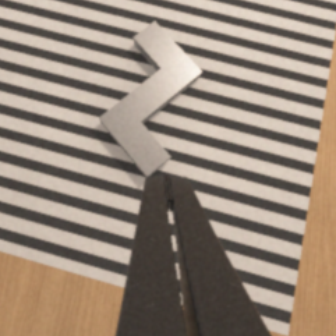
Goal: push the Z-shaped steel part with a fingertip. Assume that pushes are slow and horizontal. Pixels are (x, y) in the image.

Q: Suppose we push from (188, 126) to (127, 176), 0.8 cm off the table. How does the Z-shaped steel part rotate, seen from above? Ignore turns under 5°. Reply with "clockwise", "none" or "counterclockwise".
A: clockwise
